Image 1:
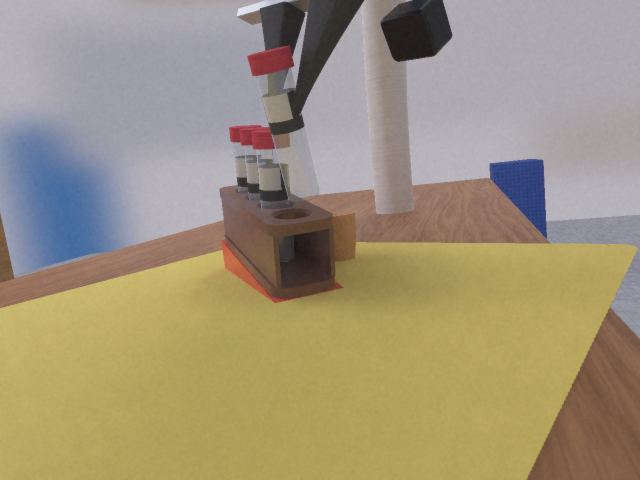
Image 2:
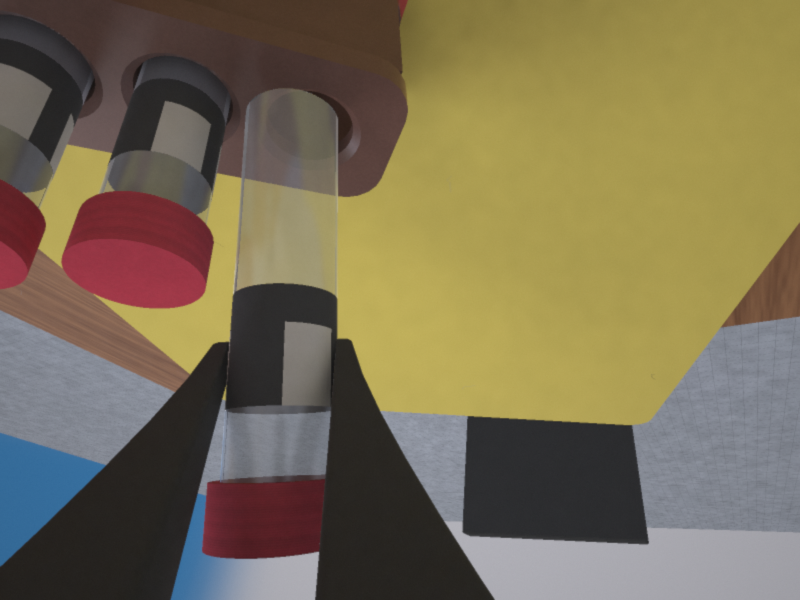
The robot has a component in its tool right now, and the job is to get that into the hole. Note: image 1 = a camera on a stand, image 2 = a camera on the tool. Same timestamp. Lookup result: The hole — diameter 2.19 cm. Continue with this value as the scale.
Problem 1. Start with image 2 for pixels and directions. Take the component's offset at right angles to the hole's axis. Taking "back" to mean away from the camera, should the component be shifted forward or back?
back
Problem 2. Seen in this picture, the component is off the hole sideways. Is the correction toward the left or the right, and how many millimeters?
Toward the right, 4 mm
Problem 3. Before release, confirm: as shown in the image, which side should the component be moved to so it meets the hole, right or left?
Right
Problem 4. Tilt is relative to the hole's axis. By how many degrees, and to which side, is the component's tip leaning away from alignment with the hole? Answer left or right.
2 degrees, left
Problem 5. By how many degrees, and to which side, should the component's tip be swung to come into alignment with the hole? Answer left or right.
2 degrees, right
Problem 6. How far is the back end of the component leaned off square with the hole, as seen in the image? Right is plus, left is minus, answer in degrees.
2°
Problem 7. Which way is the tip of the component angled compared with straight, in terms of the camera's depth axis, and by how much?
Toward the camera, 12°
